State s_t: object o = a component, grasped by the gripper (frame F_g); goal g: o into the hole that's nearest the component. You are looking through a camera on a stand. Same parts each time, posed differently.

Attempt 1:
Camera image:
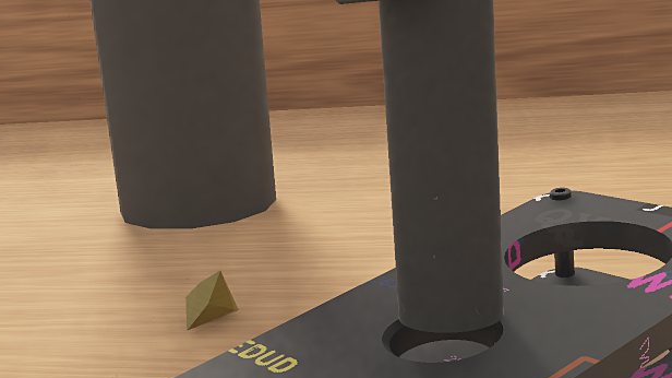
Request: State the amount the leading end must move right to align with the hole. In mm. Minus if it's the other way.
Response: -2.2
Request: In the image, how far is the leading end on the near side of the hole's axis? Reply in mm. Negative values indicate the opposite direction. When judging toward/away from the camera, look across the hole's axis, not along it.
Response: -4.4

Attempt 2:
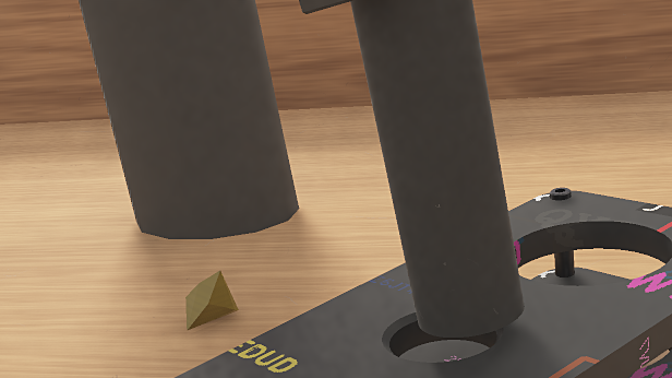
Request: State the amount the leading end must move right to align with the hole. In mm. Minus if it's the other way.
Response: -6.1
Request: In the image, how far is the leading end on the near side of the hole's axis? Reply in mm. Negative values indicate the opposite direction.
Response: -0.9

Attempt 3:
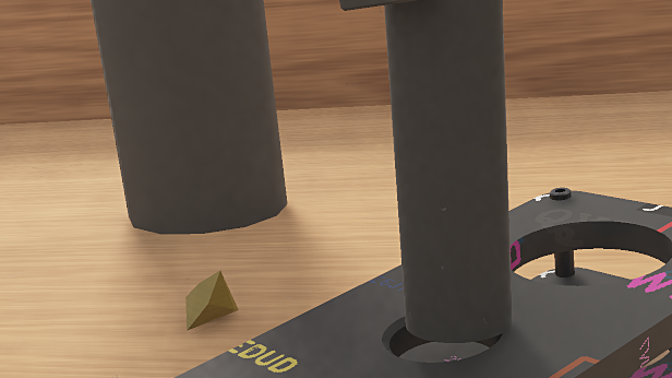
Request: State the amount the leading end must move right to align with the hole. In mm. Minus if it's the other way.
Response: -3.5
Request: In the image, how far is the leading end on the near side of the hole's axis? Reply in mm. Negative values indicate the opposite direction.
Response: -1.5

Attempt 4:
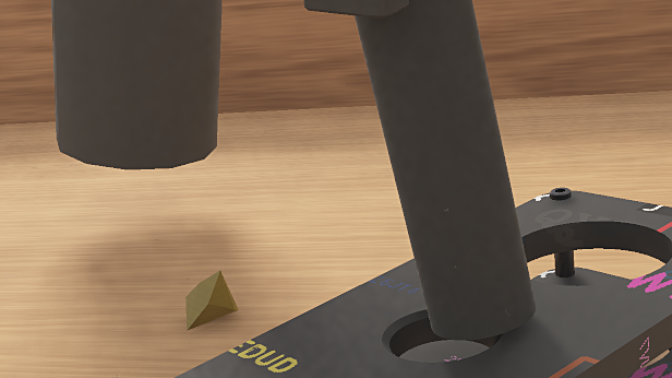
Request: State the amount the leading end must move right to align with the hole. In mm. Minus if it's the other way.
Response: -8.6
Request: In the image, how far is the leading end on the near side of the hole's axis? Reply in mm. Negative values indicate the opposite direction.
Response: -2.8

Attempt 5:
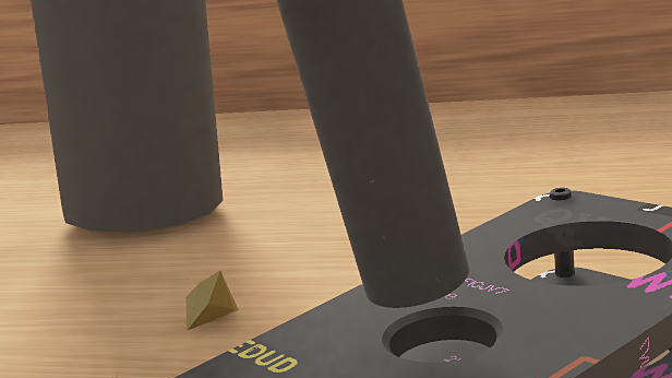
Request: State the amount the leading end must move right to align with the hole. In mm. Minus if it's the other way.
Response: +3.7
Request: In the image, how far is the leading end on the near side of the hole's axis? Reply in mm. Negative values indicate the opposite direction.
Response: -2.1

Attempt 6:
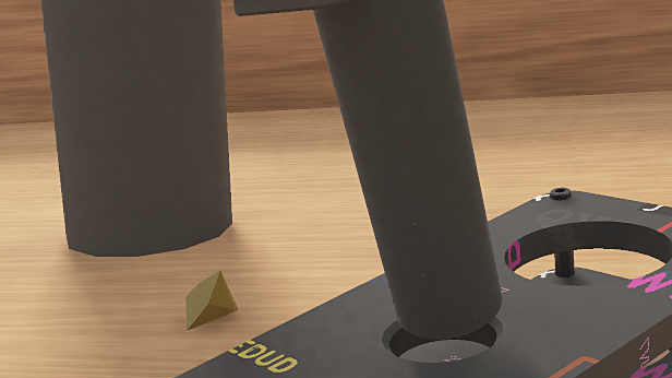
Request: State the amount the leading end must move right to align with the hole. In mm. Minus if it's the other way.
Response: -2.0
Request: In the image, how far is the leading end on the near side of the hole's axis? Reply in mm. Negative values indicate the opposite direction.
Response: -0.3

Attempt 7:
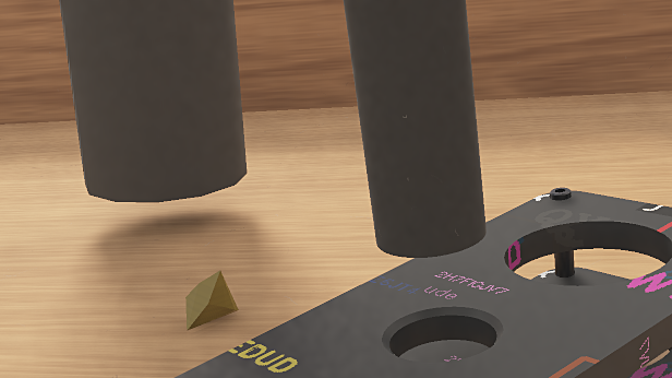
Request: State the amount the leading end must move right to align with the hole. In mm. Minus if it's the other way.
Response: 0.0
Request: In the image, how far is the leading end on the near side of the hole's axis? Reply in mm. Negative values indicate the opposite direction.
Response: 0.0

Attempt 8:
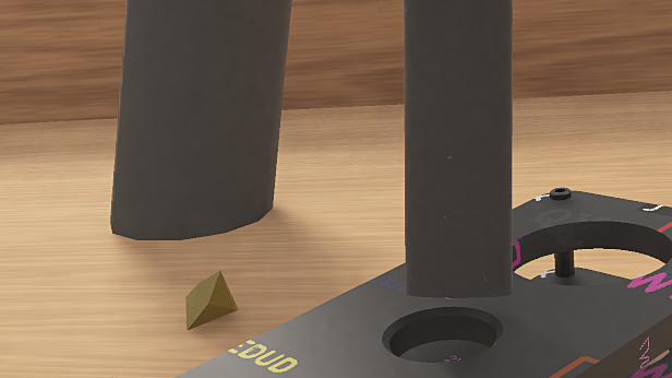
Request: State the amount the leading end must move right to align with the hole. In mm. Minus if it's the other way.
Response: -4.1
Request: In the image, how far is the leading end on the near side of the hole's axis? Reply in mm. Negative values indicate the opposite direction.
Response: -3.8
